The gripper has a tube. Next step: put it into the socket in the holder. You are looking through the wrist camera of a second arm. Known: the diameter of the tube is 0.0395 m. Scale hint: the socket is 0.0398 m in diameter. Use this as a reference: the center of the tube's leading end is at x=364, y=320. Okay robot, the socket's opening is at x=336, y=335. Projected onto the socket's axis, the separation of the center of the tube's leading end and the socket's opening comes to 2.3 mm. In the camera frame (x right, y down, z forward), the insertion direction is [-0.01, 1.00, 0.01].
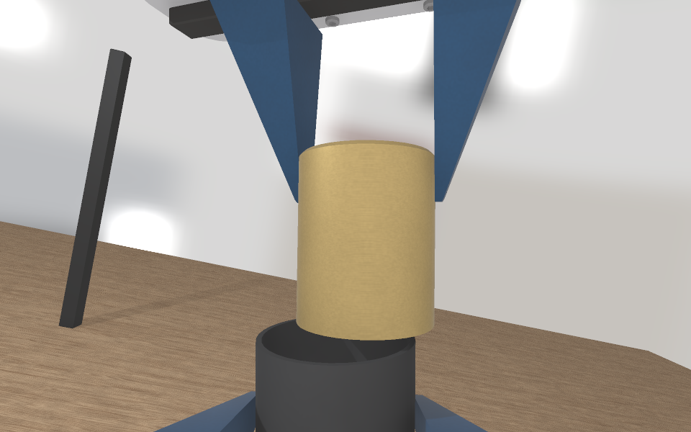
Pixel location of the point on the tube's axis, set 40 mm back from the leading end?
x=366, y=183

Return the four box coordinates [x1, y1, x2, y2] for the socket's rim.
[262, 316, 409, 362]

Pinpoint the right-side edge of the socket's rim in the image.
x=408, y=335

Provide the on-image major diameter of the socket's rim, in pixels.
148 px

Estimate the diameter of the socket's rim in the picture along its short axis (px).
46 px

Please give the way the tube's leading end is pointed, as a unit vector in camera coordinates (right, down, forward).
[-0.01, 1.00, -0.02]

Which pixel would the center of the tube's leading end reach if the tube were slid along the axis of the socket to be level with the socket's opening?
x=364, y=328

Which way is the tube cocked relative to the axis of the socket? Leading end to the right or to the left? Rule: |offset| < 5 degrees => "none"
none

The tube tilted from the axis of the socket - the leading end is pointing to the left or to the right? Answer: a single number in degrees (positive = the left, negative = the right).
0

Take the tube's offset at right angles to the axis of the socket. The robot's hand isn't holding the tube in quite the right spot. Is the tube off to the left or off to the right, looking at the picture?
It's off to the right.

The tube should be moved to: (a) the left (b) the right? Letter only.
a

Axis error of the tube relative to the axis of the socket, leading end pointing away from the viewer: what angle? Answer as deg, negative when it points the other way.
-1

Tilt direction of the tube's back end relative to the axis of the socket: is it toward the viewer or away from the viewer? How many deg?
away, 1 degree

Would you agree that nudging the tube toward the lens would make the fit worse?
No

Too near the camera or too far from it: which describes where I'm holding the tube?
Too far from it.
